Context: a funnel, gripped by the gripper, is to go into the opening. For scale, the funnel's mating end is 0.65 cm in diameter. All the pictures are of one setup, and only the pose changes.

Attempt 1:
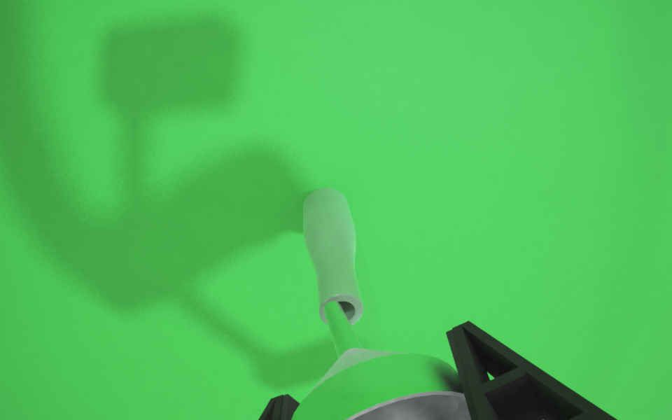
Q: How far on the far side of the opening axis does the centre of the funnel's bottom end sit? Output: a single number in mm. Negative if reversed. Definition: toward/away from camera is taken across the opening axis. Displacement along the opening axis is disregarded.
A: -4
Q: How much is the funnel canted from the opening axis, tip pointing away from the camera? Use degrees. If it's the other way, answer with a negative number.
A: +6
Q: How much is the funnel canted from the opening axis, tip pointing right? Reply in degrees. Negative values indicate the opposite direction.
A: -8
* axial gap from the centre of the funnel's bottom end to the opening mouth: 3 mm

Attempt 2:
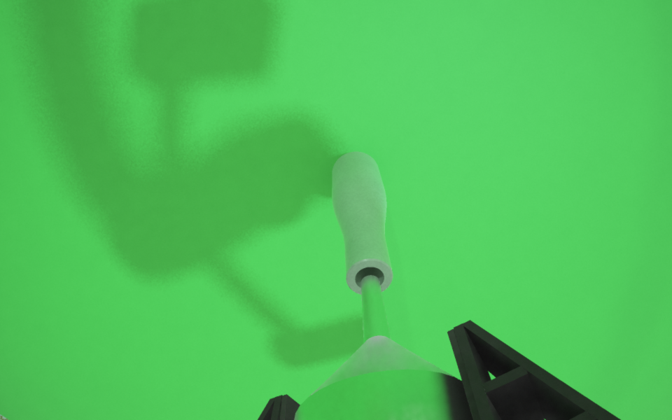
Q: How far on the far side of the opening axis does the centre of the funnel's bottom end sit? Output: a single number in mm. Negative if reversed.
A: 0
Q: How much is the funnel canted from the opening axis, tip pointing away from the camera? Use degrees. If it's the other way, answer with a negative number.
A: 0
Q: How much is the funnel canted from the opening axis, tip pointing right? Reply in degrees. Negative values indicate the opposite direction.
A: 0
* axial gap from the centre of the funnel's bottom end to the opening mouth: 2 mm

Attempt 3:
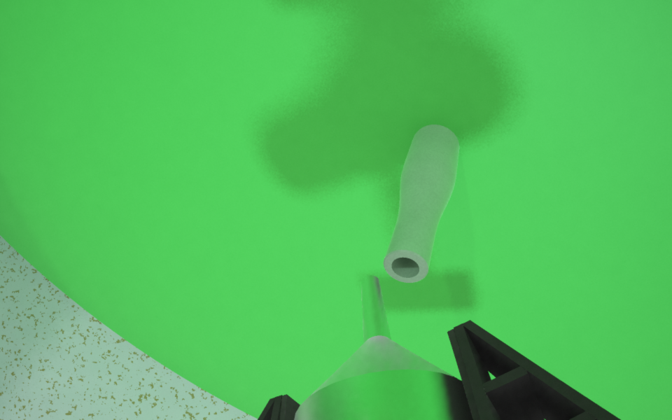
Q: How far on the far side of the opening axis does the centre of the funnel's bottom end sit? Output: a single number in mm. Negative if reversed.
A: +1
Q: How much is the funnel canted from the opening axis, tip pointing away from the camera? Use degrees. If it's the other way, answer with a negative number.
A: +13
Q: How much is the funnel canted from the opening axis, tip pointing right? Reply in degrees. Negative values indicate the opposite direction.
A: -17
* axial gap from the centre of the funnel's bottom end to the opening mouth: 8 mm

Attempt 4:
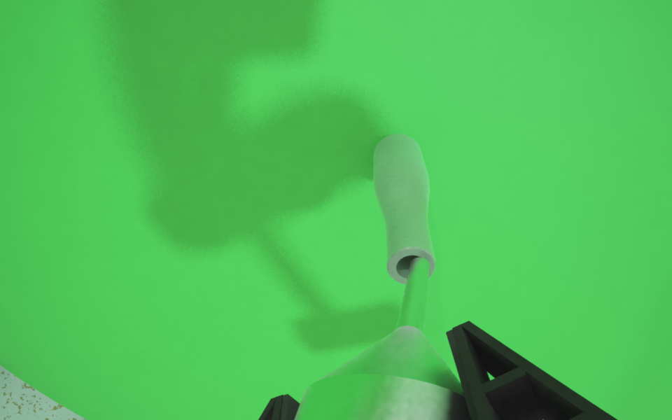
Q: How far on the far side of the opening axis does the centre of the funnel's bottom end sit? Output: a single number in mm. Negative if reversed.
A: -1
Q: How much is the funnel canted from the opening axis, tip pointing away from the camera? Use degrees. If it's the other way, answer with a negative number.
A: -3
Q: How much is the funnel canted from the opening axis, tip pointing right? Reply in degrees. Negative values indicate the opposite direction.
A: +11
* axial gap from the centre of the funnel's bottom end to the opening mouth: 1 mm
